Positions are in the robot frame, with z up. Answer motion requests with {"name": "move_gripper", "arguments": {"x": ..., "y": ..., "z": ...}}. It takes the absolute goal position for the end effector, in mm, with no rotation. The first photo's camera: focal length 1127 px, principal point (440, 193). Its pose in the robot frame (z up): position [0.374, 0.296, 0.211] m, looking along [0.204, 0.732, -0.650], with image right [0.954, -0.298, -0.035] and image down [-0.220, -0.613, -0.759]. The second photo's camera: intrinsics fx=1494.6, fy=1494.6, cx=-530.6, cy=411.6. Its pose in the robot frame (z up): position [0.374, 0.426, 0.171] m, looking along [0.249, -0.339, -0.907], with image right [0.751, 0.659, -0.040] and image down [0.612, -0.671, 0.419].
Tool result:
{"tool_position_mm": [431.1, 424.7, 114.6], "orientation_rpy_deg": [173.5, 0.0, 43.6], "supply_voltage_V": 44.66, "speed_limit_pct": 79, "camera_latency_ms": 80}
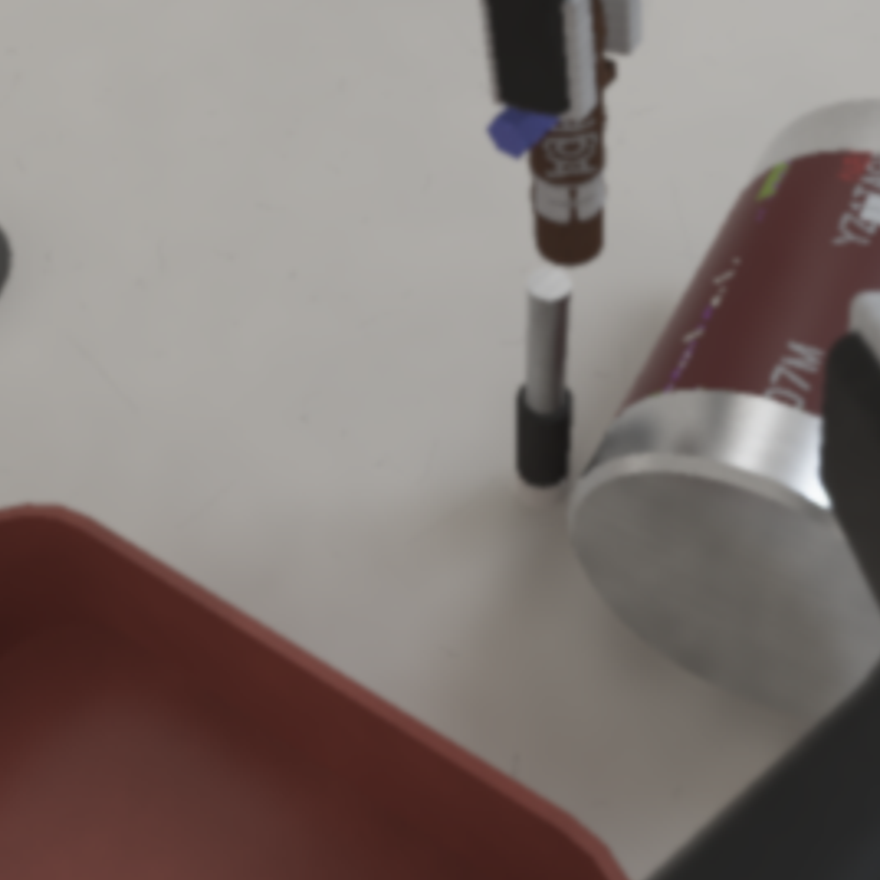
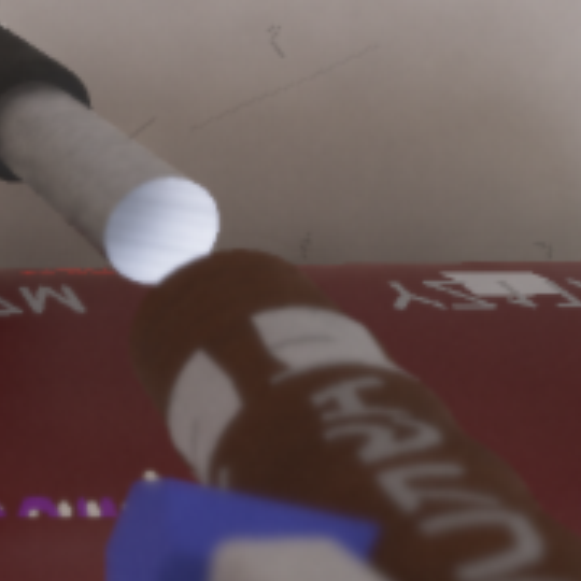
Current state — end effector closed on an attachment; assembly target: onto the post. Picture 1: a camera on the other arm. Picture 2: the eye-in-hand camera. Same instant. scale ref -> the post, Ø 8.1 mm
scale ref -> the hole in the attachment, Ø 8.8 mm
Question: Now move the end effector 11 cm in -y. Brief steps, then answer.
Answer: Now at [431.1, 424.7, 114.6]
Move by [0.0, -110.0, 0.0]
x: 431.1 + 0.0 = 431.1
y: 424.7 - 110.0 = 314.7
z: 114.6 + 0.0 = 114.6
Final answer: {"name": "move_gripper", "arguments": {"x": 431.1, "y": 314.7, "z": 114.6}}
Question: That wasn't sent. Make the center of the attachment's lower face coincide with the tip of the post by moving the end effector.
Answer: {"name": "move_gripper", "arguments": {"x": 428.5, "y": 427.0, "z": 102.8}}
